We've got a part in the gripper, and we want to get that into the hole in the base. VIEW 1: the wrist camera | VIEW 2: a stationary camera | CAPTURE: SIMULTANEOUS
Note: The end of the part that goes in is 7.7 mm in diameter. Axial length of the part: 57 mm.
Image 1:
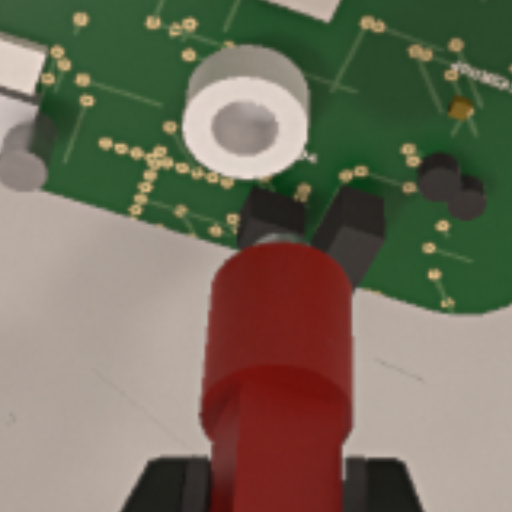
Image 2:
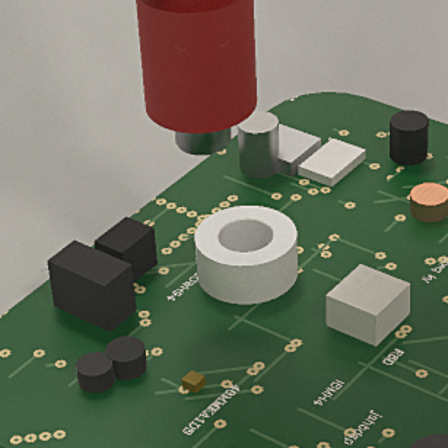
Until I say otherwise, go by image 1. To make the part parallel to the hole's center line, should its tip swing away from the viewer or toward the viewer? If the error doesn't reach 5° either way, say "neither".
neither
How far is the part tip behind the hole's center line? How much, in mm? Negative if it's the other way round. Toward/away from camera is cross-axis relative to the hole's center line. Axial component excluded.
3.5
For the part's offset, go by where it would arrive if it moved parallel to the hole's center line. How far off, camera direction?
3.5 mm too far from the camera.
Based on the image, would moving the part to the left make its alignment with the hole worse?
No
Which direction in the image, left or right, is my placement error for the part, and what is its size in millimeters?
Right, 5.2 mm
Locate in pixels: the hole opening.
(245, 129)
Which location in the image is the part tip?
(282, 258)
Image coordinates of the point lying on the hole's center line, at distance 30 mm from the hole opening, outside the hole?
(231, 302)
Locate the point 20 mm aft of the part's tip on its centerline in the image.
(277, 391)
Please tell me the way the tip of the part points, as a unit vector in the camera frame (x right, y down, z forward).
[-0.03, -0.69, 0.72]
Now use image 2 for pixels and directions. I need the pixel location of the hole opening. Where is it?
(245, 235)
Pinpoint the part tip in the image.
(203, 140)
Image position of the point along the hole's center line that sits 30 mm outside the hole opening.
(235, 54)
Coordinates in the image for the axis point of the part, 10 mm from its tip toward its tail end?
(199, 77)
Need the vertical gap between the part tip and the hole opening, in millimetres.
19.0
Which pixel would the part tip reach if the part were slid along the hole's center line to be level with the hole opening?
(211, 251)
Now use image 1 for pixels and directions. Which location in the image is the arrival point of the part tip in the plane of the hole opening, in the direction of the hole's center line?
(286, 154)
